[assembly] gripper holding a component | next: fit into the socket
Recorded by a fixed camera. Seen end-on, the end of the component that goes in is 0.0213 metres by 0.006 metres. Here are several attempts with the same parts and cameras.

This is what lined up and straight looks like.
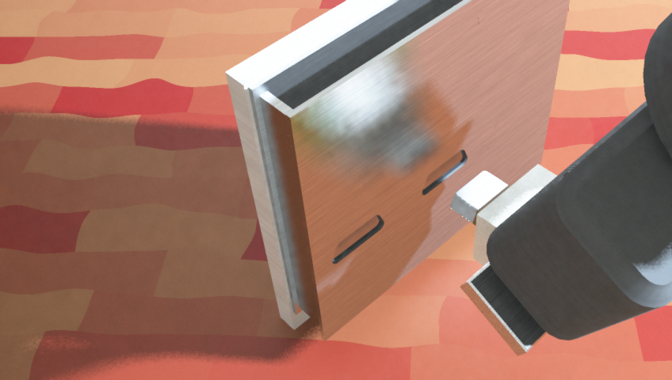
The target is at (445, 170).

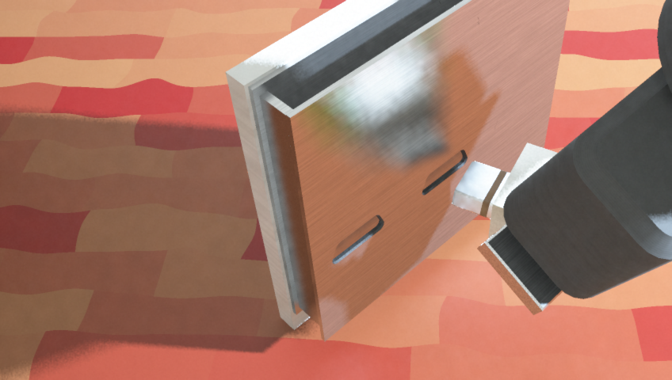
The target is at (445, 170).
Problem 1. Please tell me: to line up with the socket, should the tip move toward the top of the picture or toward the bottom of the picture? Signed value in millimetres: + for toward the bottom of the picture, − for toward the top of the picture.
0.8
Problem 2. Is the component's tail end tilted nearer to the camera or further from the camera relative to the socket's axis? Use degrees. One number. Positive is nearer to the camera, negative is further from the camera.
-11.4
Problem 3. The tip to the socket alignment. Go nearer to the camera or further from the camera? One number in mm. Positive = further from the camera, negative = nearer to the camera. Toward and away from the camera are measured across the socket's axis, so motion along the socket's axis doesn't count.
2.4
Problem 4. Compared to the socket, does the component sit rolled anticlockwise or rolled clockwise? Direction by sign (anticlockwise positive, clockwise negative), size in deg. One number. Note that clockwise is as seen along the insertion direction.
0.0

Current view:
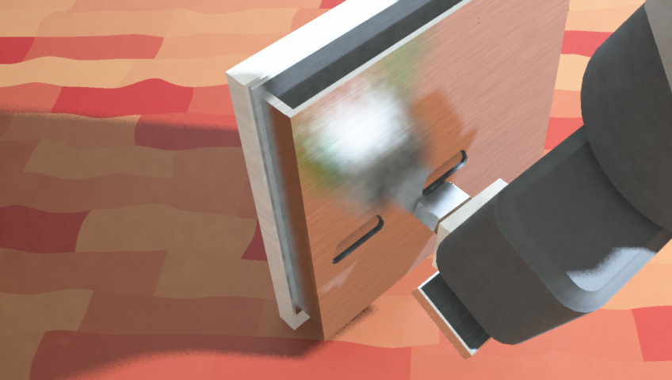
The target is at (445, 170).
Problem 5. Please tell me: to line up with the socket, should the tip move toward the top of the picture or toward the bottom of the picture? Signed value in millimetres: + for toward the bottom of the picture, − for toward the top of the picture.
-10.7
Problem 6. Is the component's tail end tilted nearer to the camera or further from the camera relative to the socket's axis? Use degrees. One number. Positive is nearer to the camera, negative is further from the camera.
-2.6
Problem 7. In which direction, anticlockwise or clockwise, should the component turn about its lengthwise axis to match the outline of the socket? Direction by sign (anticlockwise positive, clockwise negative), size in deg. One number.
3.1

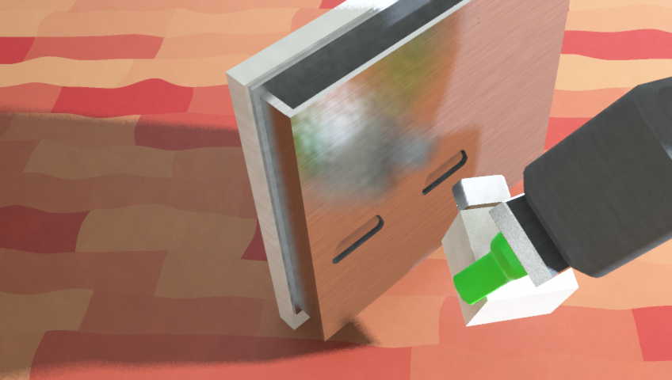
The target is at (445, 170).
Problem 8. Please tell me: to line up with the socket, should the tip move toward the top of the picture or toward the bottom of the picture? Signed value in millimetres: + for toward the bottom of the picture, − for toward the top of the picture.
4.1
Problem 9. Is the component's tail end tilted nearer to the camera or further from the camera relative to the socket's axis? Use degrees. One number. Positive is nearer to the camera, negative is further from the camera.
5.9
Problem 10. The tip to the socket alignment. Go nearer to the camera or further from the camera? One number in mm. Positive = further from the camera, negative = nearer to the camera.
-3.0
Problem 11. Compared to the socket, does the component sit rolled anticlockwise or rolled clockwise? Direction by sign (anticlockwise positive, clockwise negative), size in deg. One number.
-5.4

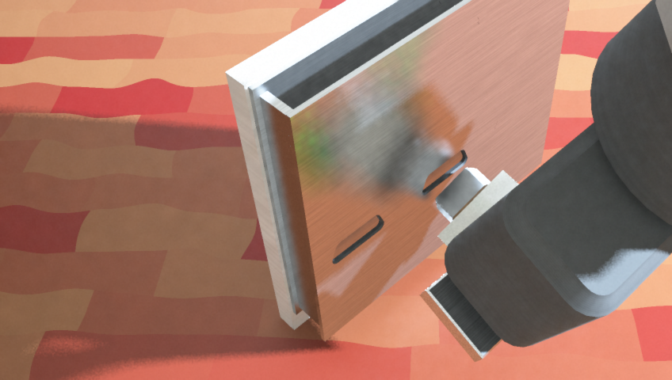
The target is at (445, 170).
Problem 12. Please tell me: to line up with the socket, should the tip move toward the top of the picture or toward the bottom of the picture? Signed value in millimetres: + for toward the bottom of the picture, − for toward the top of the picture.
-2.9
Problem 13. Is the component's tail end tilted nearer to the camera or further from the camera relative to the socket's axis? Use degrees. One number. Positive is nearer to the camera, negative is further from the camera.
4.8
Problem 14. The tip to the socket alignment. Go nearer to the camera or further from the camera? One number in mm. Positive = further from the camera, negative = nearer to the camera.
-4.5
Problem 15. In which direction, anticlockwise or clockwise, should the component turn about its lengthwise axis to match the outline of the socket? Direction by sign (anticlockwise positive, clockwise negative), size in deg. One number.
-31.8

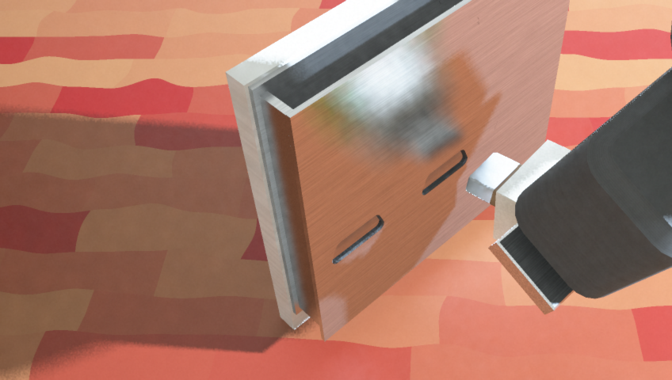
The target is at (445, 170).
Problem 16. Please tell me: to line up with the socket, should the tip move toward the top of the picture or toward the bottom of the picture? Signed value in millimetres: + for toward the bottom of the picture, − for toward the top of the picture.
8.0
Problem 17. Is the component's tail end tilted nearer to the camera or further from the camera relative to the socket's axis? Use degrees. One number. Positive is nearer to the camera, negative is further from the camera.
-1.5
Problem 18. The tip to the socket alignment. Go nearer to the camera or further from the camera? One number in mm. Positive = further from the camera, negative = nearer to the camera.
-5.4
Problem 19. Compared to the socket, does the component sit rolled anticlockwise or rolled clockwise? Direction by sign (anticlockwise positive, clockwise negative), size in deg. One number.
0.0

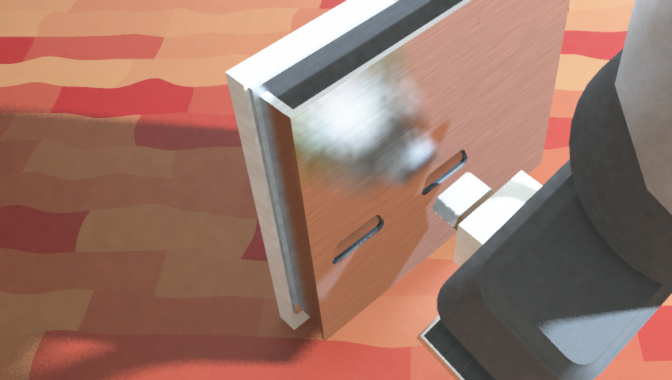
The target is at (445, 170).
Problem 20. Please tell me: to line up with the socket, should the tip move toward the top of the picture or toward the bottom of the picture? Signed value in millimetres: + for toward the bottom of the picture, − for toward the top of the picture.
-4.2
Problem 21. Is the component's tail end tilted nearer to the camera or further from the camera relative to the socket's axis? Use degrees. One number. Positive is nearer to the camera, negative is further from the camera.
-4.5
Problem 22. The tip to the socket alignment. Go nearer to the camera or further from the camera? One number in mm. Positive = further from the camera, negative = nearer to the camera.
3.9
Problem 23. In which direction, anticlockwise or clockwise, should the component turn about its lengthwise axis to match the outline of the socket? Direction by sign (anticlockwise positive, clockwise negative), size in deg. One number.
-4.1

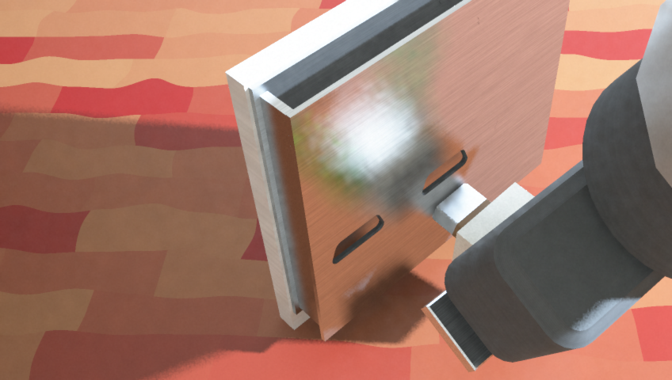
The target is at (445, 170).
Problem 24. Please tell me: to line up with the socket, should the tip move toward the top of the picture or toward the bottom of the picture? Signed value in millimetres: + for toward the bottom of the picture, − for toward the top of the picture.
-7.8
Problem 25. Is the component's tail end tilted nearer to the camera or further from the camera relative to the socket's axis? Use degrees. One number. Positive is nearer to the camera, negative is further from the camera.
-5.3
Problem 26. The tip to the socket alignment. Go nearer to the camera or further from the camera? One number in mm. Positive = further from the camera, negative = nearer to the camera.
-16.6
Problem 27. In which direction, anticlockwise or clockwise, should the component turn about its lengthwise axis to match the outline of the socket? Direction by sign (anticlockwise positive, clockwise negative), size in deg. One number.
-2.8
